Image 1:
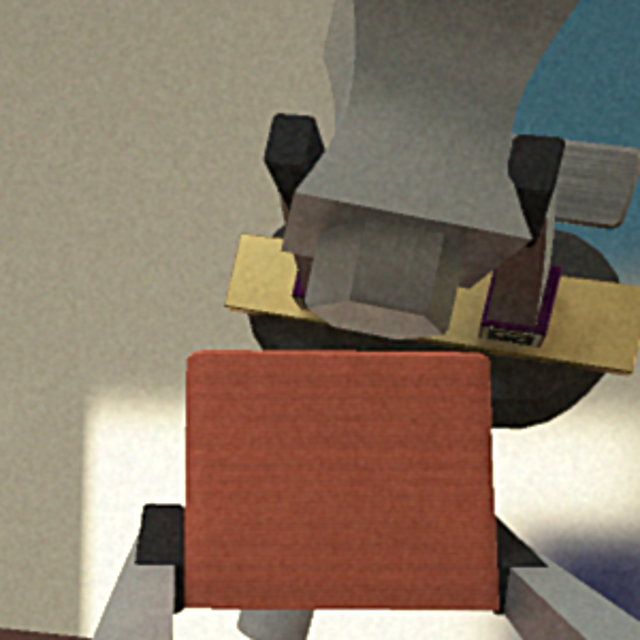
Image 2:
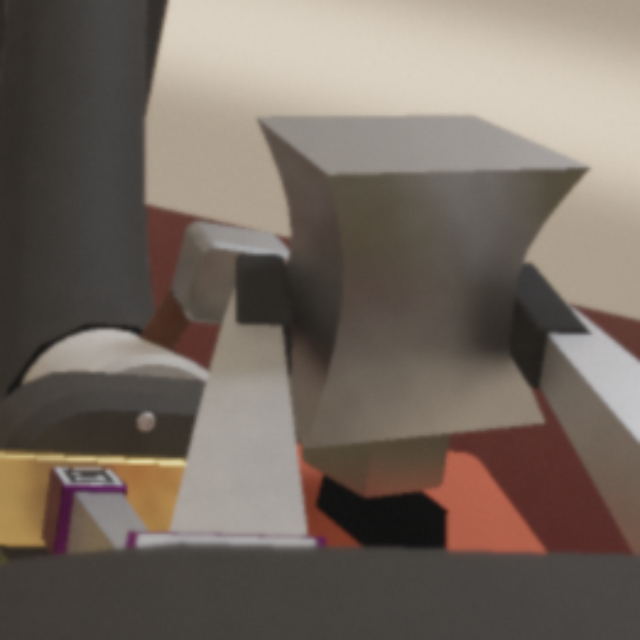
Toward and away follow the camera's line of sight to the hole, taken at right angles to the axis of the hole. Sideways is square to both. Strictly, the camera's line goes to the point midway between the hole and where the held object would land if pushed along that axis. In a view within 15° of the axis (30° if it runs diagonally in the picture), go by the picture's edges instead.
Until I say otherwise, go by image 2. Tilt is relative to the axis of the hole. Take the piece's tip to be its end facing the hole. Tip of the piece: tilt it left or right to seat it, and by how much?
Left by 14°

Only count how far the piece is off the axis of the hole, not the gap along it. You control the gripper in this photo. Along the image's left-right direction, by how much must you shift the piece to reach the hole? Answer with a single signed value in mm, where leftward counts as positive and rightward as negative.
-5.1 mm

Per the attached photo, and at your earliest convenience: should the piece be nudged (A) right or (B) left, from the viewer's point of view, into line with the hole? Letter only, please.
A

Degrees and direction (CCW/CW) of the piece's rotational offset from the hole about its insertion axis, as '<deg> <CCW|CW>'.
2 CW

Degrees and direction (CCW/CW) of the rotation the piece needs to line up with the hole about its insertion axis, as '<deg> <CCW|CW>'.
2 CCW
